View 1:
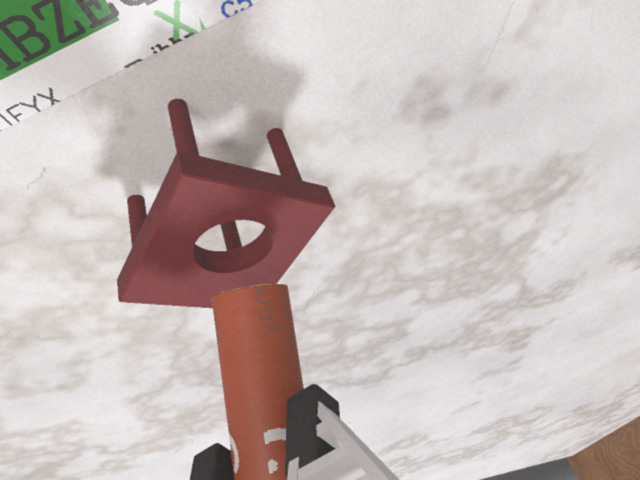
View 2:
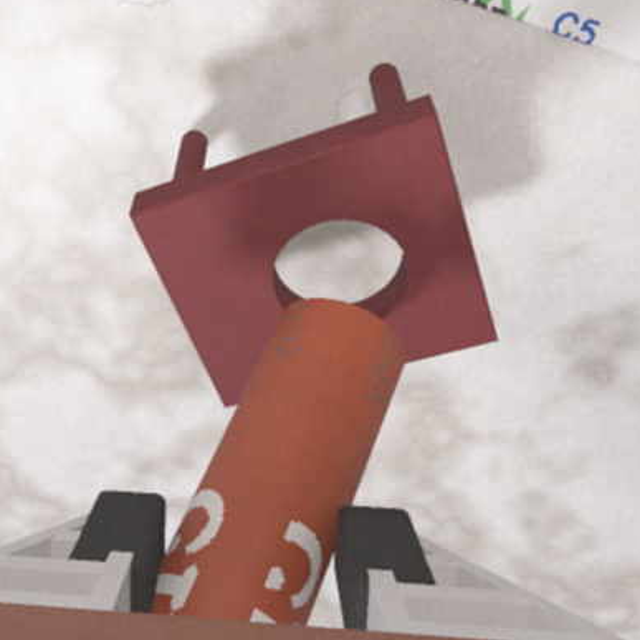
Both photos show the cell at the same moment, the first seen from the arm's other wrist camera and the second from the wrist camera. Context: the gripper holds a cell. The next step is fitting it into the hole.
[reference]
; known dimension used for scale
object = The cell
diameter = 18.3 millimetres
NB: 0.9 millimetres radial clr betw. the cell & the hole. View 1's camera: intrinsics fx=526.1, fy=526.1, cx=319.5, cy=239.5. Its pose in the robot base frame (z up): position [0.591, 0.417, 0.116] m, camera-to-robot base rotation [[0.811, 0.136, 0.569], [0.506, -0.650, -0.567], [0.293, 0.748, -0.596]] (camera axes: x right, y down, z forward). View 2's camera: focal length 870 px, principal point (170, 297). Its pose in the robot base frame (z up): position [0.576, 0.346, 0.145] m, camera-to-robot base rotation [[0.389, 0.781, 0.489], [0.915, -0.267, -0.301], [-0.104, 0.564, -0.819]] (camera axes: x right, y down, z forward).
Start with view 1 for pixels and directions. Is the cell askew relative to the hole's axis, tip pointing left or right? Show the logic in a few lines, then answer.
Tip at (249, 290)
30 mm back along its center line: (268, 420)
If it were straight, that would be at (281, 408)
The difference has a component of 16.0 px left
At about 4.69 px/mm, that's 16.0 / 4.69 = 3.4 mm
Its tail end leans asin(3.4 / 30) = 7° that way, so its tip points right
=> Right

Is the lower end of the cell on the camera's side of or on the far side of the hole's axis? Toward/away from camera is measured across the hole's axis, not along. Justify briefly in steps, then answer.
View 1: tip at (249, 290), hole at (233, 248)
View 2: tip at (342, 339), hole at (339, 278)
Let g be the gap along the axis, d the offset away from view 1's camera, and s the offset to the right in view 1
s ≈ 1.1 mm
In view 1 it looks 10.8 mm out along the axis: 0.78 g + 0.62 d = 10.8
In view 2 it looks -0.4 mm across the axis (right is positive): -0.7 d + 0.72 s = -0.4
Solving: g = 12.5 mm, d = 1.7 mm
=> Far side

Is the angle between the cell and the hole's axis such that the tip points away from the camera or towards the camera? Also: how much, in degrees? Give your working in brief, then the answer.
If it were straight, the cell would be seen about 56° from end-on
It's seen about 83° from end-on
Its tail end leans 83 - 56 = 27° away from the camera, so its tip points towards the camera
=> 27 deg towards

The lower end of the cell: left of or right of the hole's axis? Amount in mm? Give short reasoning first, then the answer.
Tip at (249, 290), hole at (233, 248)
Gap along the axis ≈ 12.3 mm
Pushed straight in, it lands at (239, 251)
Its miss has a component of 4.6 px right
Scale that way ≈ 4.03 px/mm
Offset = 4.6 / 4.03 = 1.1 mm
=> 1.1 mm right

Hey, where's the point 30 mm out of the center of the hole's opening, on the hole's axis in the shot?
(260, 353)

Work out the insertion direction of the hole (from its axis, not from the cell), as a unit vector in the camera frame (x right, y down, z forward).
[-0.29, -0.75, 0.60]

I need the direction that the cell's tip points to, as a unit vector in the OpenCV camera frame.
[-0.17, -0.97, 0.19]

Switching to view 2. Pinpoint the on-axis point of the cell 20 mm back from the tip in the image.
(291, 457)

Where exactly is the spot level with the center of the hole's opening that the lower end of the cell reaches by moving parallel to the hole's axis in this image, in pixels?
(337, 290)

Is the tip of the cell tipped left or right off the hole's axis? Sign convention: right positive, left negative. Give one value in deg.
23
